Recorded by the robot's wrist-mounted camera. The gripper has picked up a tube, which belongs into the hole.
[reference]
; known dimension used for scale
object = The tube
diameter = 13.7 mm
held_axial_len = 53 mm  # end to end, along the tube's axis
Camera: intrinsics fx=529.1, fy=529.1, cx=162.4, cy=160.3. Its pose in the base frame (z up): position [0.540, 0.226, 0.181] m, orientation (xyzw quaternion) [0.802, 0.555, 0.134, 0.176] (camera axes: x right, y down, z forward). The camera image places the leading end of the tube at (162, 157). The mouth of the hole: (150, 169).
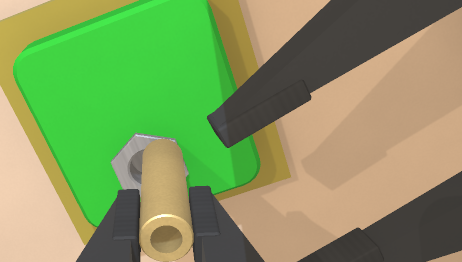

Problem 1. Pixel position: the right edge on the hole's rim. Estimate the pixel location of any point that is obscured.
(170, 168)

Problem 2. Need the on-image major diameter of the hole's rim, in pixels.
41 px

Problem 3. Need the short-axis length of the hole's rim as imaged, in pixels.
36 px

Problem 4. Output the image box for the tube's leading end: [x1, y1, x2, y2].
[142, 138, 182, 175]

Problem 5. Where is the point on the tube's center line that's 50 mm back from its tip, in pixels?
(166, 232)

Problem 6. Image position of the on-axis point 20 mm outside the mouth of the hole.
(149, 197)

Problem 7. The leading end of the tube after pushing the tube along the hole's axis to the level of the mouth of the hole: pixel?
(162, 155)

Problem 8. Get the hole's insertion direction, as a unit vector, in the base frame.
[0.00, 0.00, -1.00]

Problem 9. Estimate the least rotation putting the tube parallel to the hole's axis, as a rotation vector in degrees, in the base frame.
[1, 3, 0]

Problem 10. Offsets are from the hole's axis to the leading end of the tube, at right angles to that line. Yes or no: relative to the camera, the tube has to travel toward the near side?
No

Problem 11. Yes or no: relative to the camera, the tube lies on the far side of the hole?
No

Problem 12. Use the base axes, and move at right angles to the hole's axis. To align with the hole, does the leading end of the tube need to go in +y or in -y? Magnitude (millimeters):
-y, 5.9 mm

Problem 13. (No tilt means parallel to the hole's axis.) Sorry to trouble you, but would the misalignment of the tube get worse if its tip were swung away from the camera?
Yes

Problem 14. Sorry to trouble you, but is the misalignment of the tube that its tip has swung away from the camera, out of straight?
Yes

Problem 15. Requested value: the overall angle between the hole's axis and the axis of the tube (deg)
2.7°
